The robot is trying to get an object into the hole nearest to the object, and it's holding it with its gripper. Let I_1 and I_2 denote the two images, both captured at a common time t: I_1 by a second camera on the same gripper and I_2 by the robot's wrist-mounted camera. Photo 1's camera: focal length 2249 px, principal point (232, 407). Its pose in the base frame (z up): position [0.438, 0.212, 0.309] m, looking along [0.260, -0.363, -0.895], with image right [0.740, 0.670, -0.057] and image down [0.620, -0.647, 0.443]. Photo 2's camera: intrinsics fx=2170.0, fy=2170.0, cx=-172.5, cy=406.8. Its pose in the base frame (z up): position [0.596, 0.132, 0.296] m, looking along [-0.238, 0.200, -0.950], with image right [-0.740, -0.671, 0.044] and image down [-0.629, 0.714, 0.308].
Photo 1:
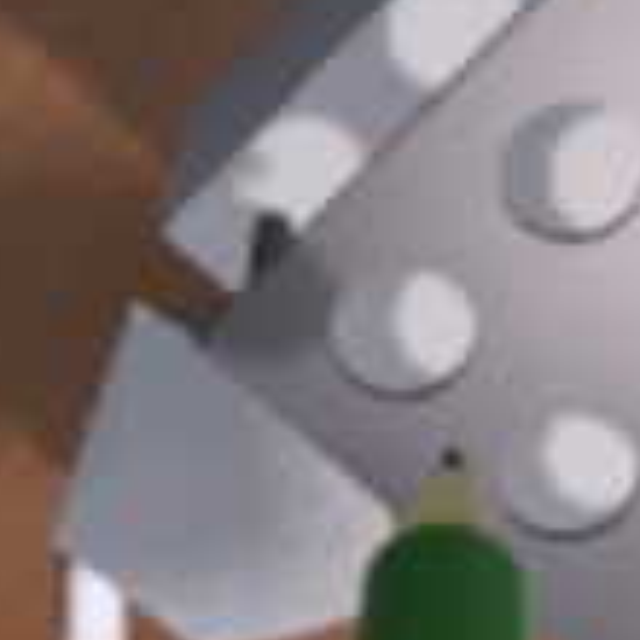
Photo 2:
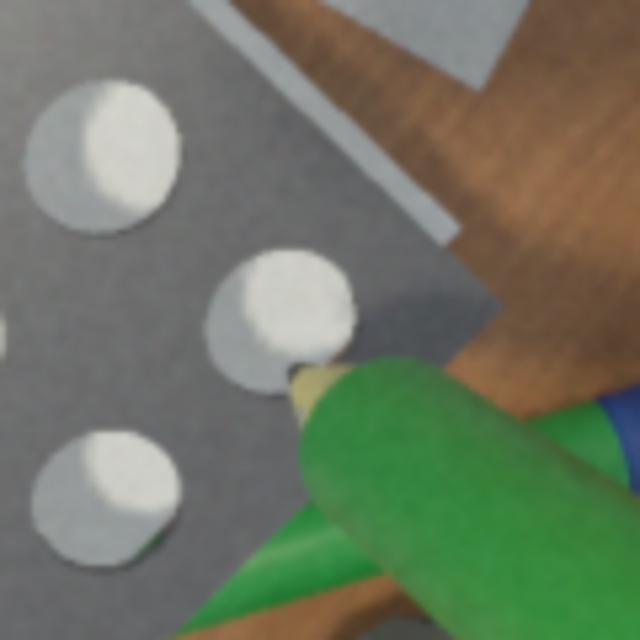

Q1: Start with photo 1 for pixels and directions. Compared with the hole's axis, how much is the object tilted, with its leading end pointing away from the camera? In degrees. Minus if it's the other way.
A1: -3
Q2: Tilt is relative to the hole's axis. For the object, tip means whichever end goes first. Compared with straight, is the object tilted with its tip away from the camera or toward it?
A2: It's tilted with its tip toward the camera.
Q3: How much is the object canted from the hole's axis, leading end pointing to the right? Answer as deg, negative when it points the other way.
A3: 4
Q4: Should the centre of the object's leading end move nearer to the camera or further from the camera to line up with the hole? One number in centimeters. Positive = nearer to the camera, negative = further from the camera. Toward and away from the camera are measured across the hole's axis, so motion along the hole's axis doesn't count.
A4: 0.3
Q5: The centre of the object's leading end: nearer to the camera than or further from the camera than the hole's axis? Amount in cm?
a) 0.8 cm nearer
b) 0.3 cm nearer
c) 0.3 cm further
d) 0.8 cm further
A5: c
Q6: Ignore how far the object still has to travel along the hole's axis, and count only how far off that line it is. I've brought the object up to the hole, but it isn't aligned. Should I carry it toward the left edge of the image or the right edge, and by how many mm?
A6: The left edge, 5 mm
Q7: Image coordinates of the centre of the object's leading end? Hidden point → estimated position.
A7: (453, 455)
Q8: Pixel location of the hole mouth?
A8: (402, 334)
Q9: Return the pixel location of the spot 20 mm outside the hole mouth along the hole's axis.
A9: (404, 415)
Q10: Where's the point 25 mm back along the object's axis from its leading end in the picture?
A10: (444, 591)
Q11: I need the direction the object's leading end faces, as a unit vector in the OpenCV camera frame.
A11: [0.12, -0.48, 0.87]
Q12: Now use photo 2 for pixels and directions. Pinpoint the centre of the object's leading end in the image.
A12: (294, 371)
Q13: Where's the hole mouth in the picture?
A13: (282, 325)
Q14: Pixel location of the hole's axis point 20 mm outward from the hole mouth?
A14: (333, 382)
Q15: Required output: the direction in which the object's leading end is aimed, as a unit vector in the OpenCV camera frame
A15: [-0.10, -0.26, 0.96]
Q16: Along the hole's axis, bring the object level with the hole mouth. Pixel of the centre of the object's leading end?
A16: (236, 303)
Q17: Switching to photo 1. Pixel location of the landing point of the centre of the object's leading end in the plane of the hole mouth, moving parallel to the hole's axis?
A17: (446, 355)
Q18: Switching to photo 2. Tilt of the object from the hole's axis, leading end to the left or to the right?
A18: left
